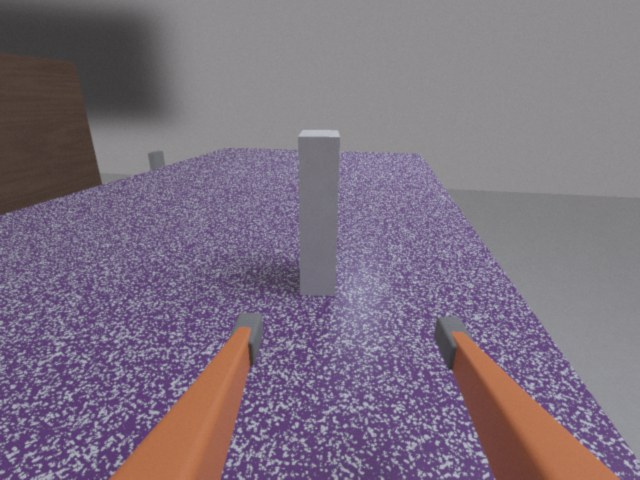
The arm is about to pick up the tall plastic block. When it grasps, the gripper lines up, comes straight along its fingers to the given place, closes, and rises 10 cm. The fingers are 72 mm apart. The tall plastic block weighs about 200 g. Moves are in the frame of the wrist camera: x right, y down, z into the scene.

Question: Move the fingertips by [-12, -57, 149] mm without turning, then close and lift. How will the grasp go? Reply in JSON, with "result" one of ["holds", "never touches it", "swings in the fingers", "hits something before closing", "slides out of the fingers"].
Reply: {"result": "holds"}
